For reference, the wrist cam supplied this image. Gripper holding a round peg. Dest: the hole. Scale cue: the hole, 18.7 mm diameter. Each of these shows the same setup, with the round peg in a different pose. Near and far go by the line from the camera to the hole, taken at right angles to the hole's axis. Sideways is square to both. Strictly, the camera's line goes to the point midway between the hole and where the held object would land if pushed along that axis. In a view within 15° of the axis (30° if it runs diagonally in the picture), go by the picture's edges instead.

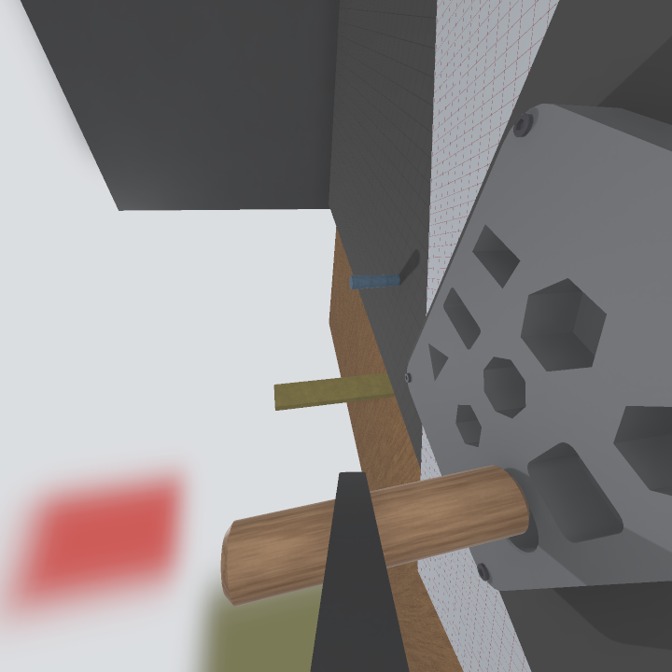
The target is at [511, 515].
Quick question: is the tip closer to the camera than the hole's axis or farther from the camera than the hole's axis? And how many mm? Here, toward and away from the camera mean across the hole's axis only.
closer, 5 mm

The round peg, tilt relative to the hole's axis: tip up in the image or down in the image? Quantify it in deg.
up, 2°

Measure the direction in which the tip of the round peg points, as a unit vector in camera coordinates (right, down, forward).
[0.98, -0.13, 0.14]

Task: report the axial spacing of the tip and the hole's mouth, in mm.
1 mm

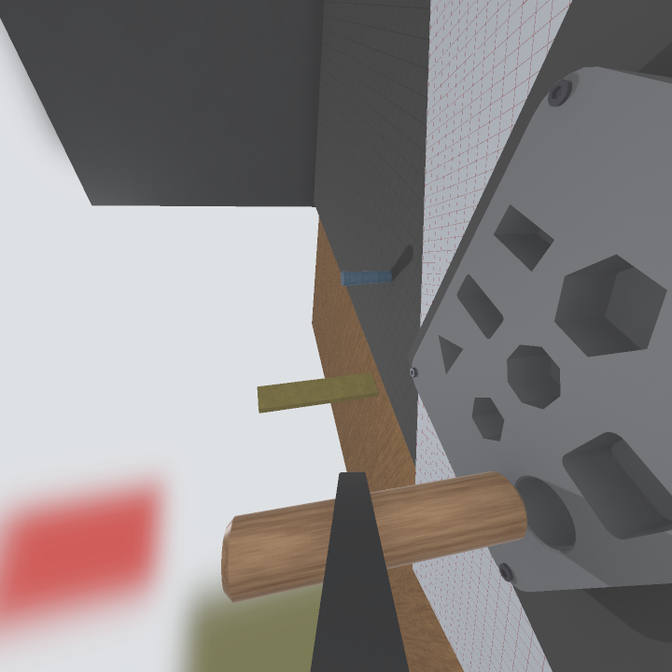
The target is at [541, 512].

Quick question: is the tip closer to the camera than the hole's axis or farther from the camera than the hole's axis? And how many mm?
farther, 5 mm

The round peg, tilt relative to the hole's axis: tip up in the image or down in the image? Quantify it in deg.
down, 2°

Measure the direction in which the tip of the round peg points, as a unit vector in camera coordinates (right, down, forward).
[0.98, -0.08, 0.17]

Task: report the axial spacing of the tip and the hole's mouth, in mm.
5 mm

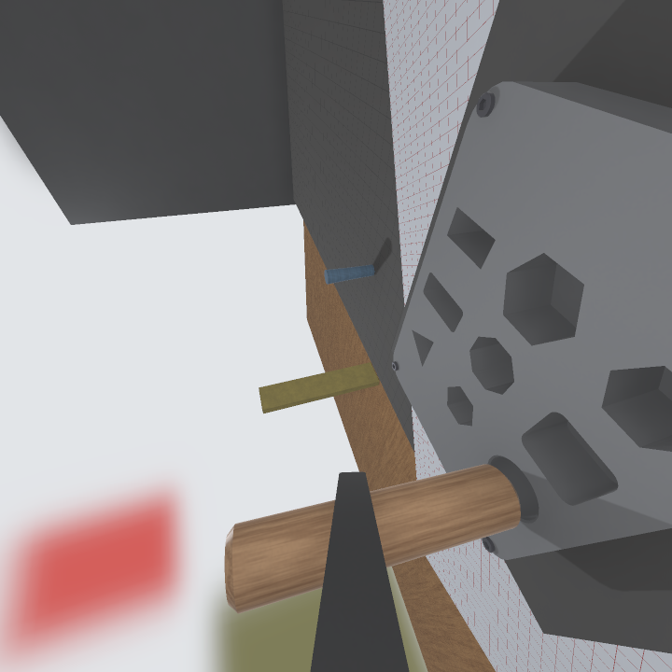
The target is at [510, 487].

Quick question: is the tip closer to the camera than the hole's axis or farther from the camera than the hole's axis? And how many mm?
farther, 2 mm

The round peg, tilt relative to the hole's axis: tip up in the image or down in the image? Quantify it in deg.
down, 4°

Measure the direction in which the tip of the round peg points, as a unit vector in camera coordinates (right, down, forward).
[0.96, -0.09, 0.25]

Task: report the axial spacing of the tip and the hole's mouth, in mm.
3 mm

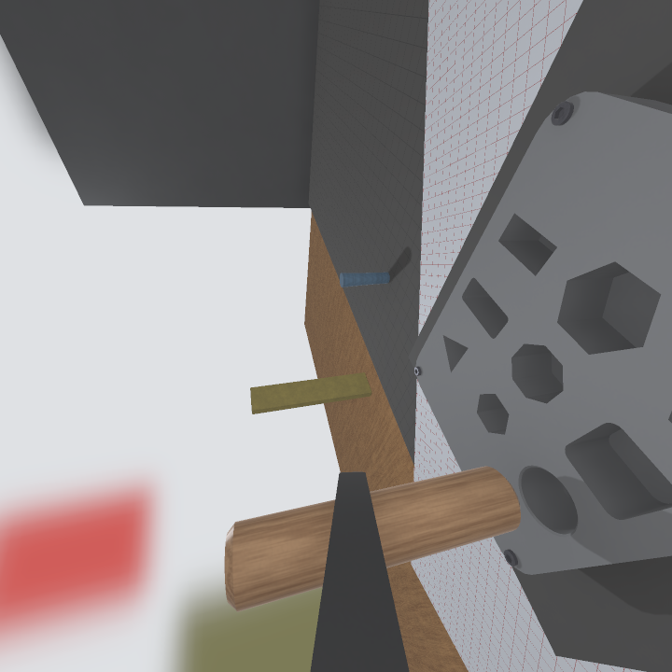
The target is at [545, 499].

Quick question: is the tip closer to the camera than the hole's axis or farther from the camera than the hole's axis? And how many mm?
farther, 4 mm

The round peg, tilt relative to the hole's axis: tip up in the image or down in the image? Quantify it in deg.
down, 1°

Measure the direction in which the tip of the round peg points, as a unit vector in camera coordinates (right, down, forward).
[0.97, -0.08, 0.25]

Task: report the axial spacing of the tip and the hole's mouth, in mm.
11 mm

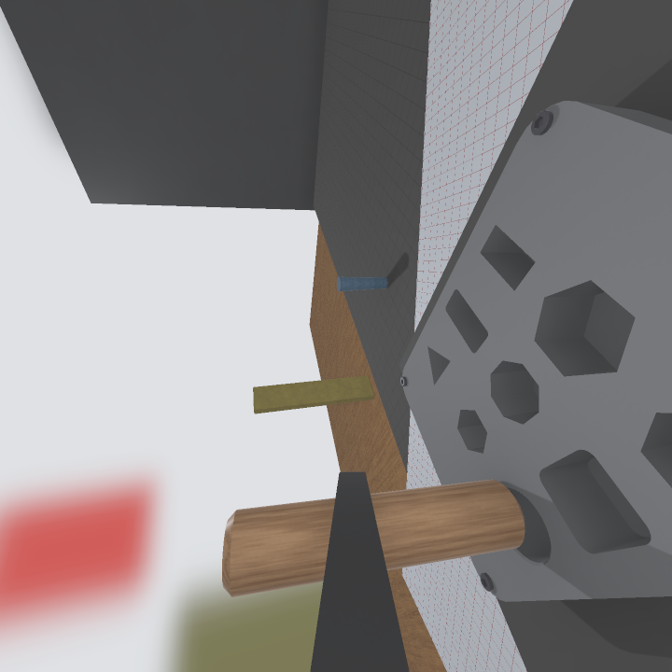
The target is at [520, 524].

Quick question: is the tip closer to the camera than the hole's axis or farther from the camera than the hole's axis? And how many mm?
farther, 3 mm

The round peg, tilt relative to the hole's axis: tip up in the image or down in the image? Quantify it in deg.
down, 4°

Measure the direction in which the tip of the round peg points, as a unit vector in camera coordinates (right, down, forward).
[0.98, -0.01, 0.20]

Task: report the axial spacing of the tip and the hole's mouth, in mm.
1 mm

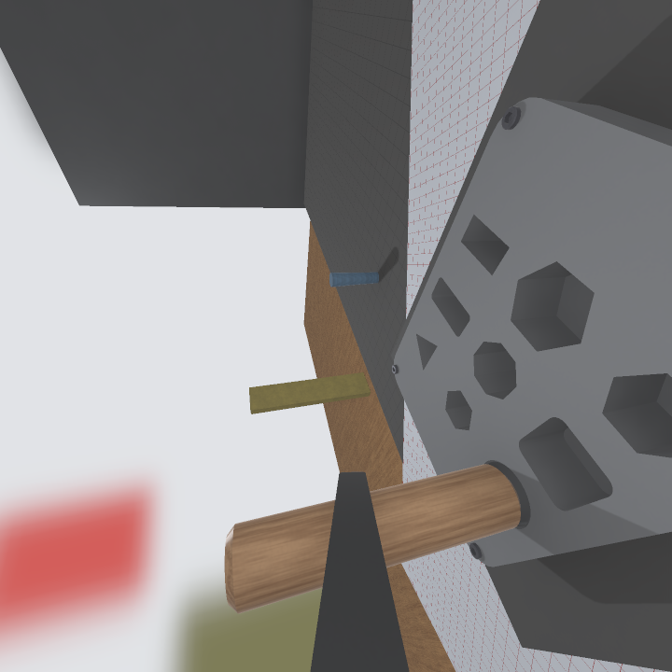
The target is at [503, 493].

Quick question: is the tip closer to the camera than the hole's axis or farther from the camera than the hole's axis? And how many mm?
0 mm

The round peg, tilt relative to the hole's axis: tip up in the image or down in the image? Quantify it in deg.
0°

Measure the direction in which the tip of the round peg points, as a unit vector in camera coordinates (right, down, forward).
[0.96, -0.09, 0.25]

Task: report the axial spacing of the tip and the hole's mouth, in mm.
1 mm

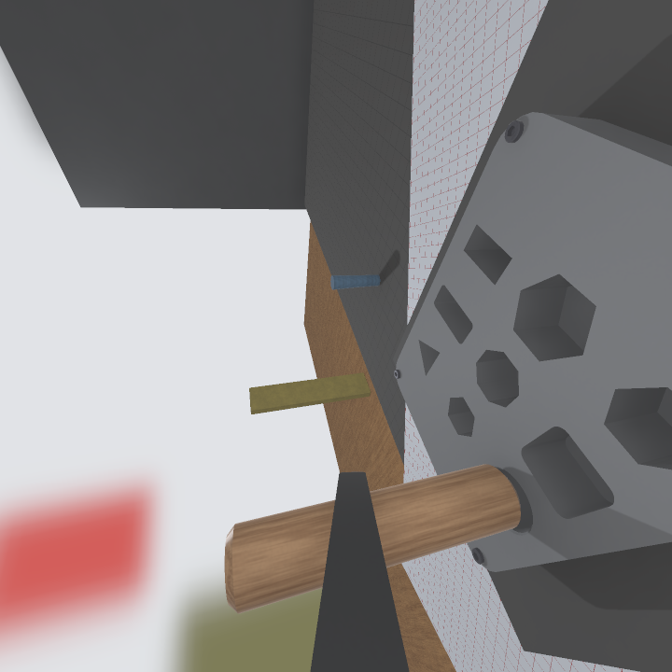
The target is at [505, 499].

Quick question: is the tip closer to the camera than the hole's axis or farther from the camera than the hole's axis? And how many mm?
closer, 2 mm

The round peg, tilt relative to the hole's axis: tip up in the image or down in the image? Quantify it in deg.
0°

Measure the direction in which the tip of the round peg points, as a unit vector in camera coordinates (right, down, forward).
[0.96, -0.09, 0.25]

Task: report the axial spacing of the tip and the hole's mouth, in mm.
2 mm

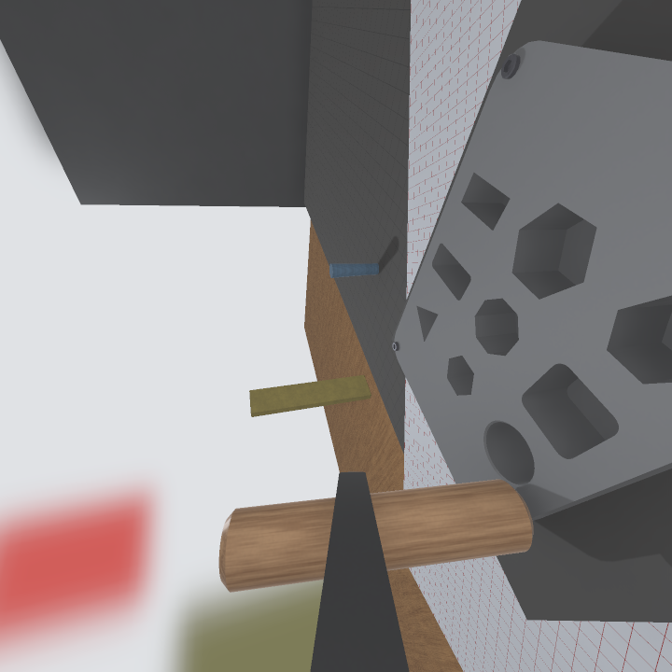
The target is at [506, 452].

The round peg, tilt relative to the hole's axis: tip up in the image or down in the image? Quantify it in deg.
down, 7°

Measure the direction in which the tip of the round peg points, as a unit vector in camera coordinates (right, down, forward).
[0.99, -0.06, 0.10]

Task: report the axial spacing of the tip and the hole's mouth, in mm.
4 mm
